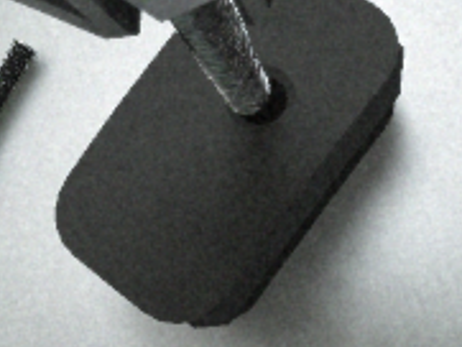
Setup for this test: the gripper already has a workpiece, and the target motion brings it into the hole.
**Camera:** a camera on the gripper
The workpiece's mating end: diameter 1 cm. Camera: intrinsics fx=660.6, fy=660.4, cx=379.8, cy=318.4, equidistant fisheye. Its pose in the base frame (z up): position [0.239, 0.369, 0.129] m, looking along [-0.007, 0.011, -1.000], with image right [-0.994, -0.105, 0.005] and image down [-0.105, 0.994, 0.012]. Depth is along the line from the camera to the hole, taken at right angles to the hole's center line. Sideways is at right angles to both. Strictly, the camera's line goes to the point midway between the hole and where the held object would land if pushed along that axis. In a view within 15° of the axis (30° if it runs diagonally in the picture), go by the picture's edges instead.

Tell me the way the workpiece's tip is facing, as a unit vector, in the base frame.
[0.00, 0.01, -1.00]
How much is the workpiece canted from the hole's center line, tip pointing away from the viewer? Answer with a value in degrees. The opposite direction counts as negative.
0
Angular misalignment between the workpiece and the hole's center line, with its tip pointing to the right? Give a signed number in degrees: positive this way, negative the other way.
0
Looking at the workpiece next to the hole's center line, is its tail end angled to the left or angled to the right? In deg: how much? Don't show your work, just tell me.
0°
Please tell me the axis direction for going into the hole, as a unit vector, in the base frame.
[0.00, 0.00, -1.00]
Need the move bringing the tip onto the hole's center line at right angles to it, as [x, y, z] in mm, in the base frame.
[-1.6, -0.9, 0.0]
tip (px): (248, 92)
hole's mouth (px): (260, 97)
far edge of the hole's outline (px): (248, 77)
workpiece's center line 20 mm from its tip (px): (228, 57)
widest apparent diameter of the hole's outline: 53 px
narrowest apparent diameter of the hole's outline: 48 px
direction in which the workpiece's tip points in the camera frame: [-0.01, 0.00, 1.00]
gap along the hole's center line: 5.6 mm
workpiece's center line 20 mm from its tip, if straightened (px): (227, 58)
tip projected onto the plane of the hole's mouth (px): (252, 101)
